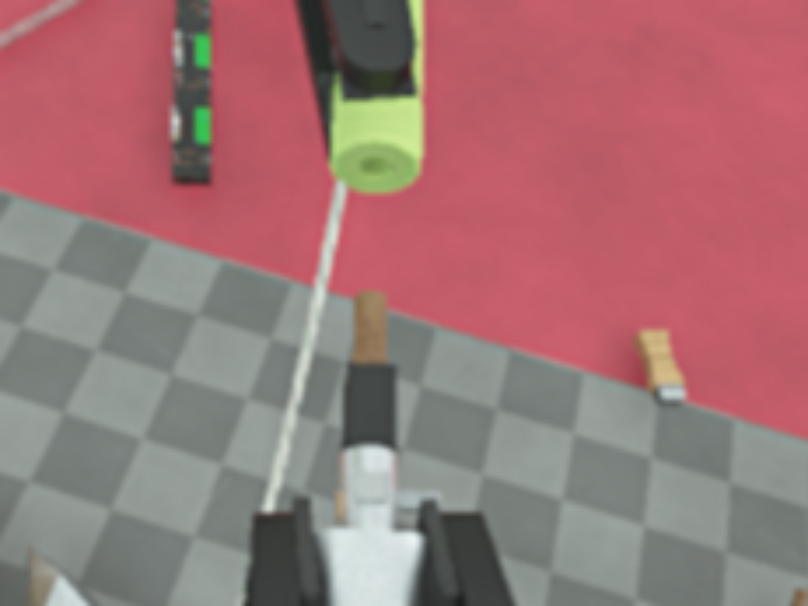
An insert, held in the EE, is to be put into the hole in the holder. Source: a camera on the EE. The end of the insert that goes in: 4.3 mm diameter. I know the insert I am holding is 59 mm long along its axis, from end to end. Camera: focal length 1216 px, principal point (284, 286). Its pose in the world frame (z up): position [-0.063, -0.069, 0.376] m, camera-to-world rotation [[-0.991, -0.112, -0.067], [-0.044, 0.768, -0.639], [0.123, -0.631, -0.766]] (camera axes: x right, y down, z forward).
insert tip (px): (370, 298)
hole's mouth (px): (375, 168)
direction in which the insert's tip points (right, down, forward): [0.04, -0.87, 0.49]
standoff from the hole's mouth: 28.0 mm
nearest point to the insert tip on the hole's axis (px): (371, 336)
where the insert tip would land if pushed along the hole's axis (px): (375, 125)
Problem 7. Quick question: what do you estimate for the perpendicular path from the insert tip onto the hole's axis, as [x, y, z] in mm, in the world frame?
[-1.9, -1.4, -9.6]
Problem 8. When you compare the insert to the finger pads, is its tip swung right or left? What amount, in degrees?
right, 4°
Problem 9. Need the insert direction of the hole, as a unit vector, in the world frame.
[0.00, -0.99, 0.15]
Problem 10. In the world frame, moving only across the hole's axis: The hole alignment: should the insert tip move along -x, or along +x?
-x
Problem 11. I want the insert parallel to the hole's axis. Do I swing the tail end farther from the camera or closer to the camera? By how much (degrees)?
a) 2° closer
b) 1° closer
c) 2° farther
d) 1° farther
a
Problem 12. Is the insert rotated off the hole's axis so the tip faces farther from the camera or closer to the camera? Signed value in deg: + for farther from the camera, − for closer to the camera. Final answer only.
-2
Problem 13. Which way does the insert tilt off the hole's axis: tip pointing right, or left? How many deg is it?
left, 1°
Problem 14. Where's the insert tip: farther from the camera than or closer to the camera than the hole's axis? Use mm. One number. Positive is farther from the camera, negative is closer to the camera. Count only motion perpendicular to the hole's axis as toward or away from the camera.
-9.9
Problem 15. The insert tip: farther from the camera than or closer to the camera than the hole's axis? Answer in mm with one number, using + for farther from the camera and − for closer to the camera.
-9.9
